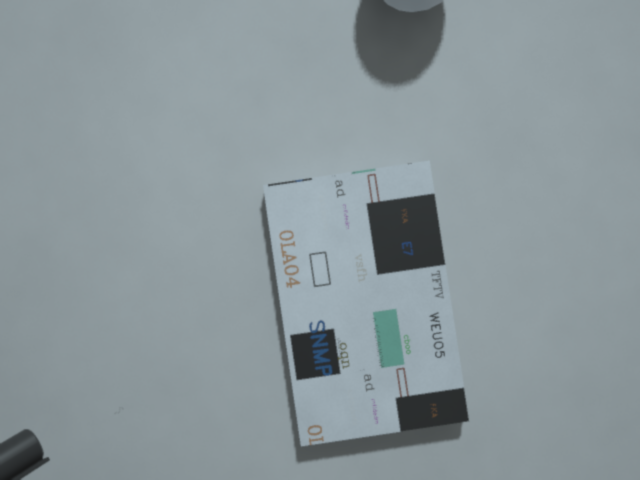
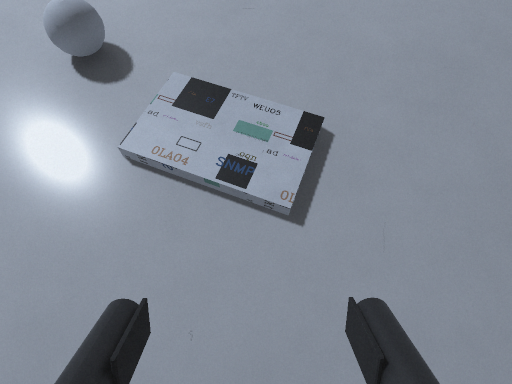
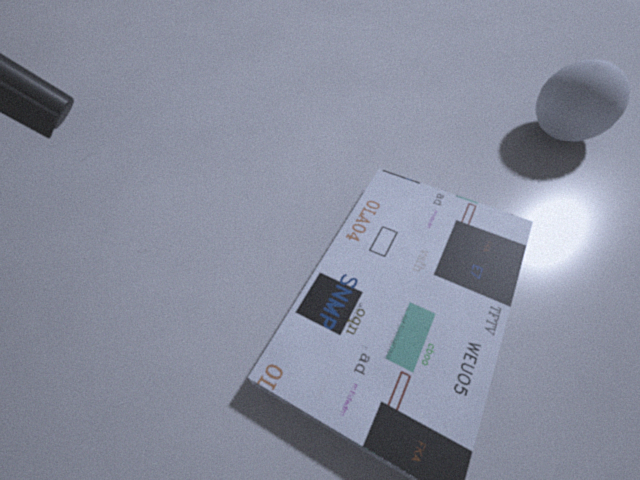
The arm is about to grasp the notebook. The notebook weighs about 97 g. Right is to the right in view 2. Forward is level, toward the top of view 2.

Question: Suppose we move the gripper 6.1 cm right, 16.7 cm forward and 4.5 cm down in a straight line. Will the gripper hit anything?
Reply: No
